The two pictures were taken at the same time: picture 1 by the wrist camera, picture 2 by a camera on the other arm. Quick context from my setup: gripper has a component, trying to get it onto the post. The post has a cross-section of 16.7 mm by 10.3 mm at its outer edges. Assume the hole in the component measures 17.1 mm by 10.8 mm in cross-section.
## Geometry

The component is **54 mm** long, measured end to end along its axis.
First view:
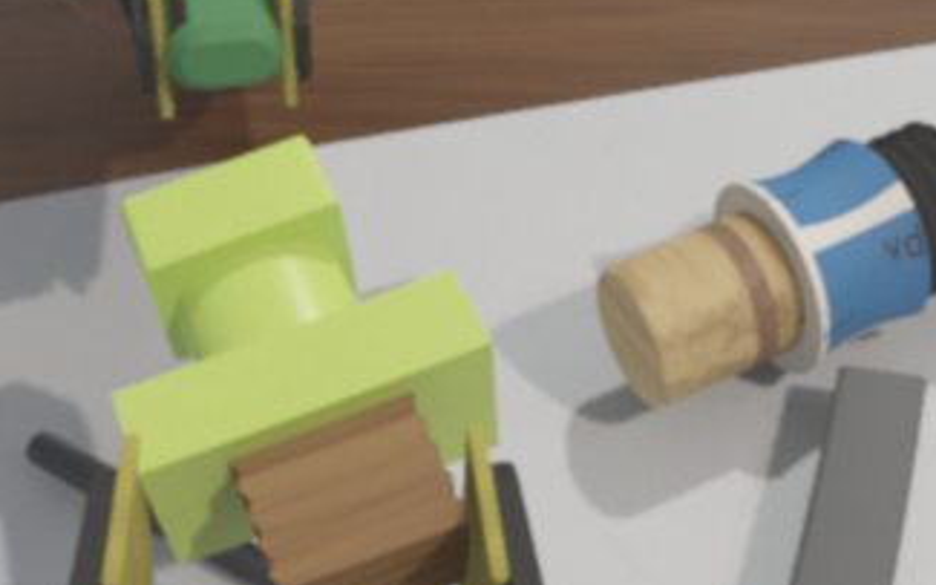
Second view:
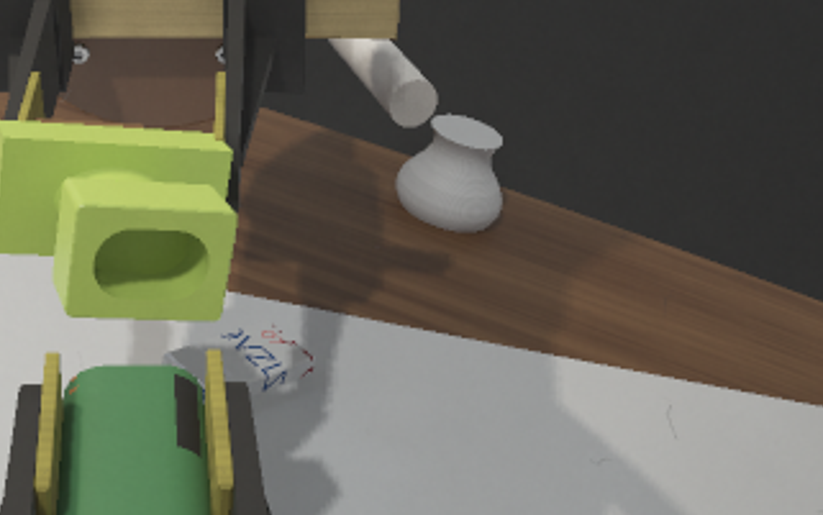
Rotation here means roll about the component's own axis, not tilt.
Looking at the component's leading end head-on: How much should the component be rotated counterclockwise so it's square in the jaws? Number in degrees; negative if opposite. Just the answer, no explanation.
8
